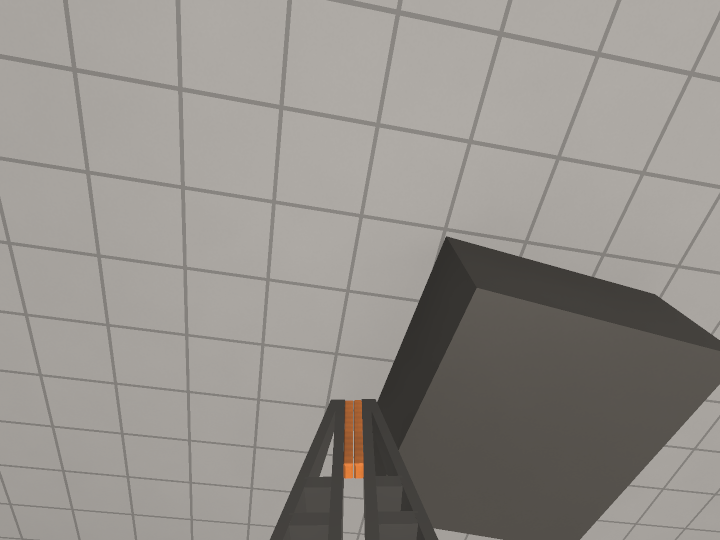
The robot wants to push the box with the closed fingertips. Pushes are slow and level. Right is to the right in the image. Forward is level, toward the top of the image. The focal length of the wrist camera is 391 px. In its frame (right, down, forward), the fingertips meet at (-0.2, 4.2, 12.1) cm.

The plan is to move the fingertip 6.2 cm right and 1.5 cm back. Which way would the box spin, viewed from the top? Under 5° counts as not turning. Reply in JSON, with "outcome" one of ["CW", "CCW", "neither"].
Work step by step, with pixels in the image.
The push goes from (353, 406) to (541, 436).
In the image, it goes mostly right.
The center of mass is at (512, 404). Projected to the push's height, it's at (527, 435).
The push's line passes through the center of mass.
Pushing right, through the center of mass, slides it with almost no turn.
Answer: {"outcome": "neither"}
